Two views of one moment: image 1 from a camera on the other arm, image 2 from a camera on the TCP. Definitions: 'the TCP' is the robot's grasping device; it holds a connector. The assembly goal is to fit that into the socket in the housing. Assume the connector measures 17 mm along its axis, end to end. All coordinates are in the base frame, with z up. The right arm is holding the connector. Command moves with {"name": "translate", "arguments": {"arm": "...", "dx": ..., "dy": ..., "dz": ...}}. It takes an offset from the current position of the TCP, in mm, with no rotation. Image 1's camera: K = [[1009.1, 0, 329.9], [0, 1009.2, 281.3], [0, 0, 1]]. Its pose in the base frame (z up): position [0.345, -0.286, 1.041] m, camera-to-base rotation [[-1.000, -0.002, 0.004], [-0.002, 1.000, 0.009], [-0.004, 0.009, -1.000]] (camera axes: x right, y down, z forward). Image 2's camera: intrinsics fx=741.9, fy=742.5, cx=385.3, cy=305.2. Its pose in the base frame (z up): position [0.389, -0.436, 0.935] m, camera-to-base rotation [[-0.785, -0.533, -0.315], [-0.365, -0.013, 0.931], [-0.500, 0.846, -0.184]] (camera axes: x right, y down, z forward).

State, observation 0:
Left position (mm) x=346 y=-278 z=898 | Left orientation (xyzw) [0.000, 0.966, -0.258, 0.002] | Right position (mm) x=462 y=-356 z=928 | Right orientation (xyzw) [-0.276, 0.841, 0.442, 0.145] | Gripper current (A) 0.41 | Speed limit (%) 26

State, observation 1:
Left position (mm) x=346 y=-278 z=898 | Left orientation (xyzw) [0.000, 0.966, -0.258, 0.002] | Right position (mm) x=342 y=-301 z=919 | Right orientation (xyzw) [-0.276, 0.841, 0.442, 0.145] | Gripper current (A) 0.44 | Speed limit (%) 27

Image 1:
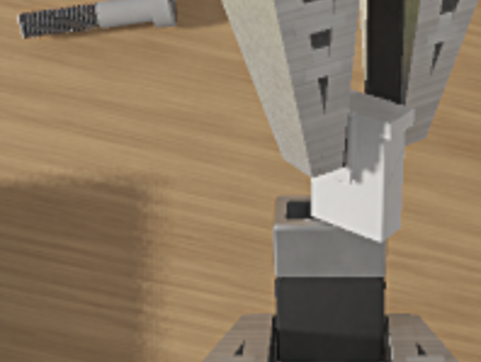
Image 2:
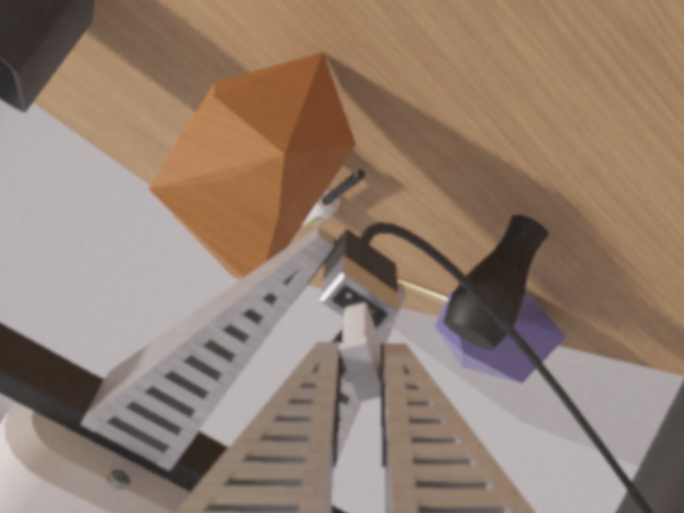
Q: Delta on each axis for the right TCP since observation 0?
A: x=-120 y=55 z=-9

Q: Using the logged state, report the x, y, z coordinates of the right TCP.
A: x=342 y=-301 z=919

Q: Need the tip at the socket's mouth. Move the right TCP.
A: {"name": "translate", "arguments": {"arm": "right", "dx": 3, "dy": -2, "dz": -3}}
